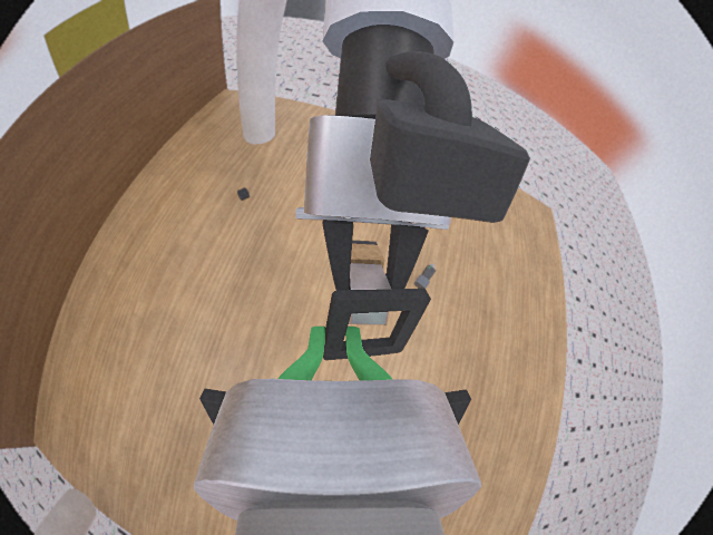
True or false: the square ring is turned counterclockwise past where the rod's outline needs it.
False
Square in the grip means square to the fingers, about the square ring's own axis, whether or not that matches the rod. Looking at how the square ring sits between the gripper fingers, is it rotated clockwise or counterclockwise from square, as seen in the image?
Clockwise
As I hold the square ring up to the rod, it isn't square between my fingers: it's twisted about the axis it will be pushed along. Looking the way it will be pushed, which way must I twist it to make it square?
Counterclockwise
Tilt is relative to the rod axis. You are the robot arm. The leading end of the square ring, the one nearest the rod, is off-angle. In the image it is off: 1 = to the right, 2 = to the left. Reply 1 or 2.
2
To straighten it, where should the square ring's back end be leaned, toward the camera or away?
It should be leaned toward the camera.
